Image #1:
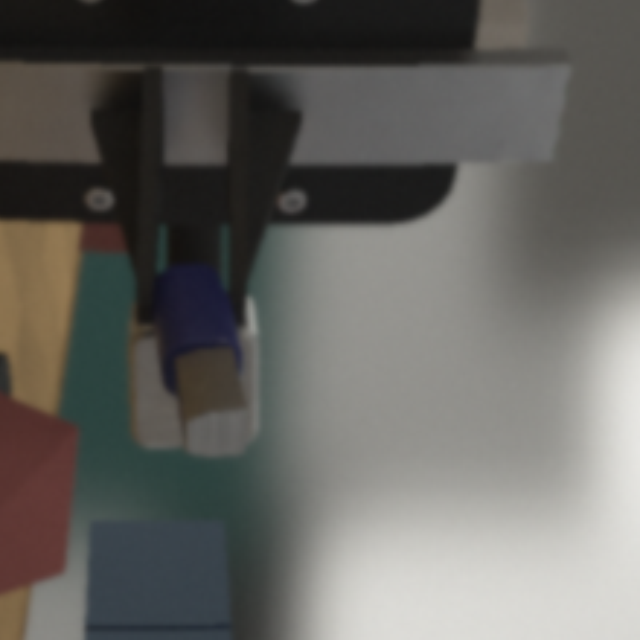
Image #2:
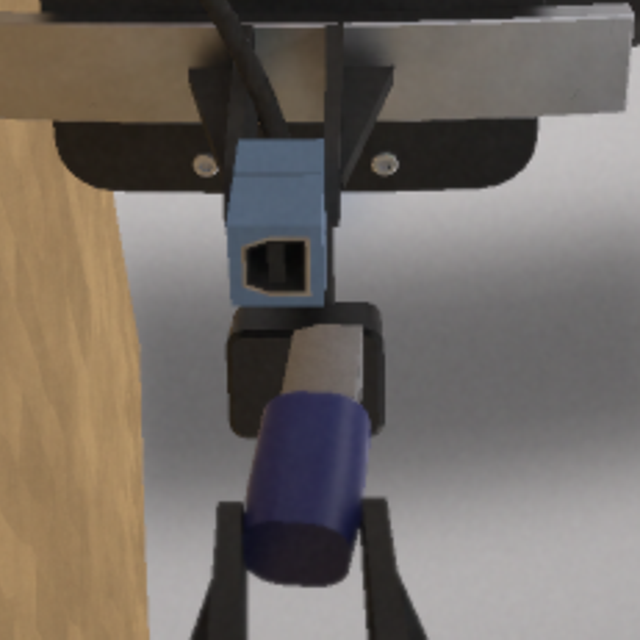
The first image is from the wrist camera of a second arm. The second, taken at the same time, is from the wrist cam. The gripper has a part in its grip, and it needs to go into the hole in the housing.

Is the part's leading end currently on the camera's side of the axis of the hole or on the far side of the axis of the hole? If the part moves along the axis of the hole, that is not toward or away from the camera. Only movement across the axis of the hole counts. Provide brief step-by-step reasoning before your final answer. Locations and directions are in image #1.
Tip at x=216, y=435, hole at x=157, y=566
Gap along the axis ≈ 29.5 mm
Pushed straight in, it lands at x=228, y=622
Its miss has a component of 59.5 px away from the camera
Scale that way ≈ 6.15 px/mm
Offset = 59.5 / 6.15 = 9.7 mm
Final answer: far side
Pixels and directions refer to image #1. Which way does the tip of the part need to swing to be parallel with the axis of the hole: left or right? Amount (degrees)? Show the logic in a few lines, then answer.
Tip at x=216, y=435
20 mm back along its center line: x=195, y=332
If it were straight, that would be at x=209, y=334
The difference has a component of 14.1 px left
At about 7.55 px/mm, that's 14.1 / 7.55 = 1.9 mm
Its tail end leans asin(1.9 / 20) = 5° that way, so its tip points right
Final answer: left, 5 deg
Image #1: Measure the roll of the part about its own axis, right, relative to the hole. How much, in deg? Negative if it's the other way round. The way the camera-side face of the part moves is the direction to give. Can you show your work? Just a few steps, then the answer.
Across its tip, its midline runs from x=185, y=437 to x=246, y=432
Matched to the hole, that would run from x=185, y=437 to x=246, y=432
So it's rolled about 0°
Final answer: 0
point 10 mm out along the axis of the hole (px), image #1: x=156, y=495
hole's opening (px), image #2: x=276, y=267
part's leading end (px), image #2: x=328, y=351
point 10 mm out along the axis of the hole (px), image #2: x=272, y=311
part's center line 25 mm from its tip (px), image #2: x=301, y=520
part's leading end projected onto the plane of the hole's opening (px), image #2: x=329, y=207
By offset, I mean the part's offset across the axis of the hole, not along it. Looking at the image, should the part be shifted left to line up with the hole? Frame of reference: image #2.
Yes
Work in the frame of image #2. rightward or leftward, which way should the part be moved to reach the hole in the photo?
leftward
